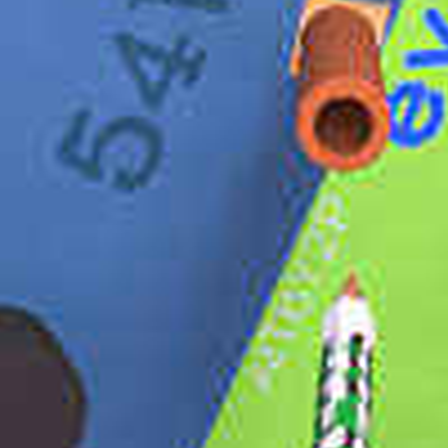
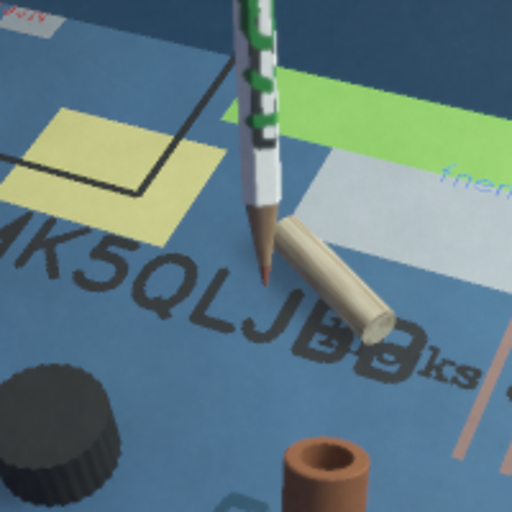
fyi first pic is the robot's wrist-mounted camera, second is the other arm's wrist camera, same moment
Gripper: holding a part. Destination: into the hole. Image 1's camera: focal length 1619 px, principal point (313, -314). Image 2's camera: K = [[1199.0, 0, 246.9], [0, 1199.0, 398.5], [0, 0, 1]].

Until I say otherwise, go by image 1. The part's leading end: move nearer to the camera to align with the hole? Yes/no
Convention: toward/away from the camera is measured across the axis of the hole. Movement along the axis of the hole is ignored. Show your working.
Image 1: leading end at (352, 273), hole at (343, 125)
Image 2: leading end at (265, 285), hole at (326, 456)
Let g be the gap along the axis, d the offset away from image 1's camera, and s the offset to the right in image 1
s ≈ -0.2 mm
In image 1 it looks 21.9 mm out along the axis: 0.26 g + 0.96 d = 21.9
In image 2 it looks 29.8 mm out along the axis: 0.87 g - 0.08 d - 0.49 s = 29.8
Solving: g = 35.4 mm, d = 13.2 mm
=> Yes
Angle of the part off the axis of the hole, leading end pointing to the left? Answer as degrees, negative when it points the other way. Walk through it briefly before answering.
Leading end at (352, 273)
30 mm back along its center line: (346, 369)
If it were straight, that would be at (357, 353)
The difference has a component of 12.8 px to the left
At about 7.4 px/mm, that's 12.8 / 7.4 = 1.7 mm
Its rear end leans asin(1.7 / 30) = 3° that way, so its leading end points to the right
=> -3
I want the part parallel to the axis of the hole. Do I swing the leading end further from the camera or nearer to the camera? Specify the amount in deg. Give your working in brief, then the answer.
If it were straight, the part would be seen about 20° from end-on
It's seen about 24° from end-on
Its rear end leans 24 - 20 = 4° further from the camera, so its leading end points nearer to the camera
=> Further, 4 degrees
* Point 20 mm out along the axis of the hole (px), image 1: (346, 158)
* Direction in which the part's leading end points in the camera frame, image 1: [0.05, -0.07, 1.00]
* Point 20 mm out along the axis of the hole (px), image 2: (332, 363)
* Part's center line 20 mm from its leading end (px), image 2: (260, 175)
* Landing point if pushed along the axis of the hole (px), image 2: (259, 457)
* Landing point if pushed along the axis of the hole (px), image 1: (347, 200)
